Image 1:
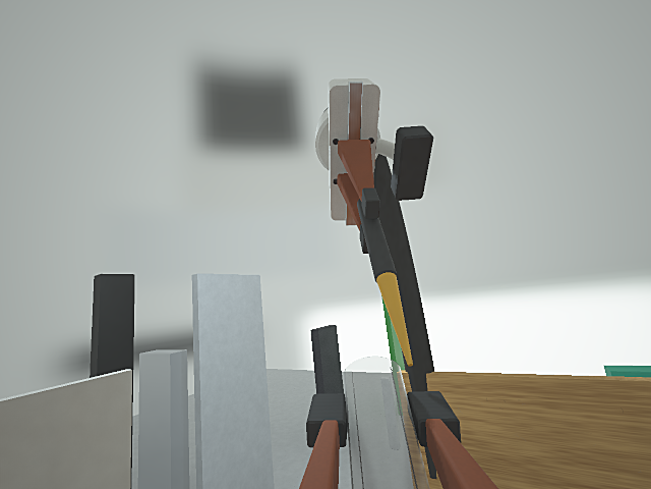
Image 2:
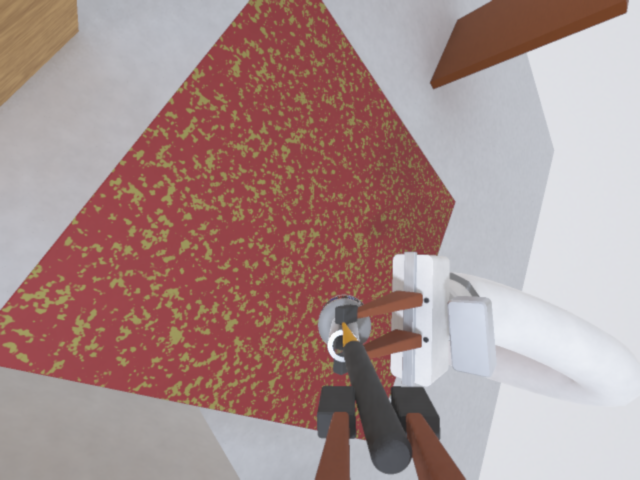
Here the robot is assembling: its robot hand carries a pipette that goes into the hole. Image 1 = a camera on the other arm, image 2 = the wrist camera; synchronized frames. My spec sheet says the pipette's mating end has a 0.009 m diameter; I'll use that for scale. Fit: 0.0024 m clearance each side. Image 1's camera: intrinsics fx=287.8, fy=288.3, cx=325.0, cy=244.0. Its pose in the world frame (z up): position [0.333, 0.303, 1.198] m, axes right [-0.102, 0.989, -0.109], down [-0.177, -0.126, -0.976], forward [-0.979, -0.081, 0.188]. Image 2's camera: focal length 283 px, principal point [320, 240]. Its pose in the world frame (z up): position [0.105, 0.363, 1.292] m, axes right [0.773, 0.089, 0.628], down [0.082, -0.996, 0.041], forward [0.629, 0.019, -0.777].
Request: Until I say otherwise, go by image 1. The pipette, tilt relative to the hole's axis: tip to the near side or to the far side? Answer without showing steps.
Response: far side
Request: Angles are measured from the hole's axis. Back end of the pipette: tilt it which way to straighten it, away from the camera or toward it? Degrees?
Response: Away from the camera, 7.5°
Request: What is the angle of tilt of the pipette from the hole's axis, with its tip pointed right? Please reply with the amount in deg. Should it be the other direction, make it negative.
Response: 0.5
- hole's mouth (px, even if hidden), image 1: [371, 372]
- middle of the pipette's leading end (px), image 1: [410, 365]
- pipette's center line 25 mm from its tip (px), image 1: [393, 305]
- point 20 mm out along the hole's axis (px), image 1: [364, 325]
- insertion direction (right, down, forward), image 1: [0.01, 0.57, -0.82]
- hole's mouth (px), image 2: [343, 345]
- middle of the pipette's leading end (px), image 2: [343, 323]
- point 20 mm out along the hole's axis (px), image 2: [343, 359]
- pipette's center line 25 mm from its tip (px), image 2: [349, 339]
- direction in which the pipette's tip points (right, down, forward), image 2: [-0.03, -0.01, 1.00]
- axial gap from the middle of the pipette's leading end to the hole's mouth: 2 mm
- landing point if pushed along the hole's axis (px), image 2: [343, 322]
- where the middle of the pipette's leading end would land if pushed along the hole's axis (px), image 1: [411, 370]
